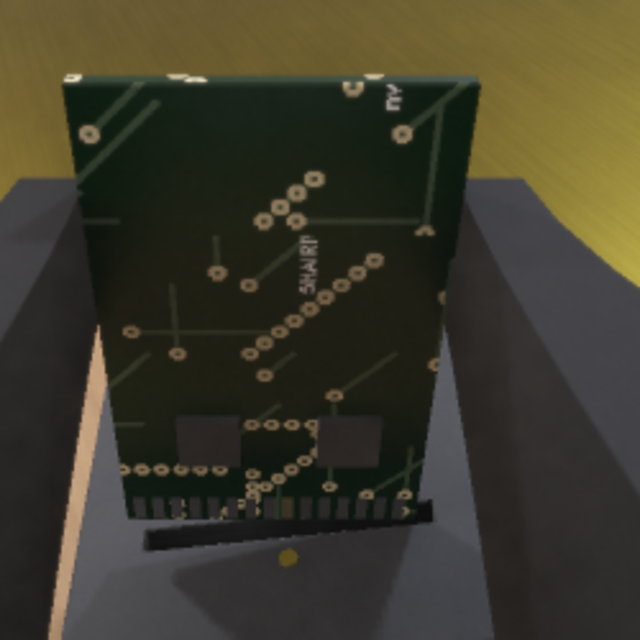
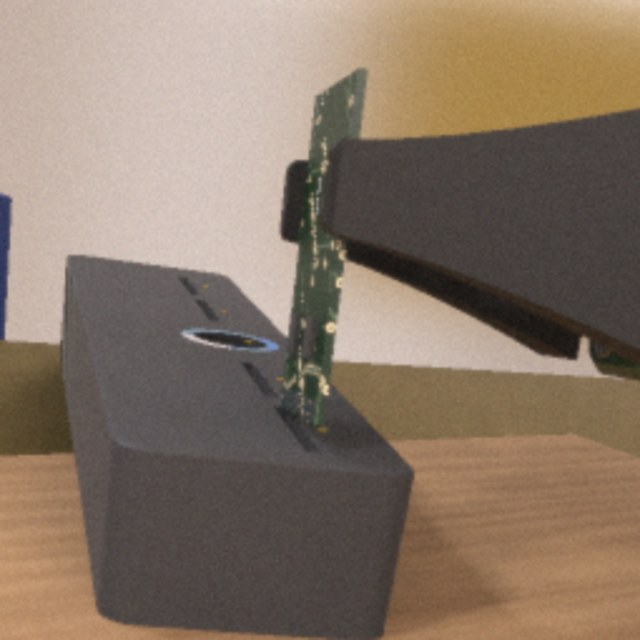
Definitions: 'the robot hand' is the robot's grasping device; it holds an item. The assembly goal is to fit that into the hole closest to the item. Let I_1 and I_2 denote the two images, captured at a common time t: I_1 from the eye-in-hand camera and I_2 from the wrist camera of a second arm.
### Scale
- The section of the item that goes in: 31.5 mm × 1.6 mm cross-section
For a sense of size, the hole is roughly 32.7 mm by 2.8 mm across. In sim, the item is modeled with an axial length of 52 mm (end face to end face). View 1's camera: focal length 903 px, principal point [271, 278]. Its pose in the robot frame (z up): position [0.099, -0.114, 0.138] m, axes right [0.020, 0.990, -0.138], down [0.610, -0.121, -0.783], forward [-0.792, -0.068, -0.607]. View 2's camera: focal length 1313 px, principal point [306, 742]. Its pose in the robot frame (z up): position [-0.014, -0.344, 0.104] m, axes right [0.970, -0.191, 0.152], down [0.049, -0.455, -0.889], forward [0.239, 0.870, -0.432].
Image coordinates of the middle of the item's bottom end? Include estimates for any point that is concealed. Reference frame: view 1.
[271, 514]
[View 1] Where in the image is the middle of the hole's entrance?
[287, 525]
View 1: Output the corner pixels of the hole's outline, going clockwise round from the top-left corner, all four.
[145, 530], [431, 500], [435, 521], [143, 551]
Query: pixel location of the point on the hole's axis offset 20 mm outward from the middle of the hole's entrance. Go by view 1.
[261, 401]
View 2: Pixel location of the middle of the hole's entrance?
[297, 428]
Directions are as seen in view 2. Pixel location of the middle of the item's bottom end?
[300, 417]
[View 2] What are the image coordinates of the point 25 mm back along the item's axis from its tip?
[318, 262]
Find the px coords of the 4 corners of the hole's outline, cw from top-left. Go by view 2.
[273, 405], [287, 407], [324, 453], [307, 452]
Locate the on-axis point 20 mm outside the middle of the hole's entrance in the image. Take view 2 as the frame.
[314, 308]
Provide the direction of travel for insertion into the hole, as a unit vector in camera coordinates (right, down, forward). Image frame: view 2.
[-0.15, 0.89, 0.43]
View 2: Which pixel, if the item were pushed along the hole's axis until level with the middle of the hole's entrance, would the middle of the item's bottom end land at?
[298, 430]
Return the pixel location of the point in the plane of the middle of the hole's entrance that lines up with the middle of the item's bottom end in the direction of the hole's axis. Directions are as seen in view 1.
[274, 527]
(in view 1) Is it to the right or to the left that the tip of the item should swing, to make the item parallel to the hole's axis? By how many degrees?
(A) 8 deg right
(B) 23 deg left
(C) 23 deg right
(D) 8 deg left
A
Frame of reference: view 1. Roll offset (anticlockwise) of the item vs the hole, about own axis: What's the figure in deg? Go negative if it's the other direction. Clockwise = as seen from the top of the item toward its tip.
-1
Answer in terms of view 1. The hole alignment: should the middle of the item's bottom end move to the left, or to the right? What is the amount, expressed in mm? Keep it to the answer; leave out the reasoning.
1.5 mm right
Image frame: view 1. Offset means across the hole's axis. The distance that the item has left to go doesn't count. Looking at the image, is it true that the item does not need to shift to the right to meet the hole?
No
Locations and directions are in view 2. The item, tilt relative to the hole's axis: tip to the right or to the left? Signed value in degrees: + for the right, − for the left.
2
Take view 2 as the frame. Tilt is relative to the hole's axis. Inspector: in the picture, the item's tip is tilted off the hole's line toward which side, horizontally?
Right
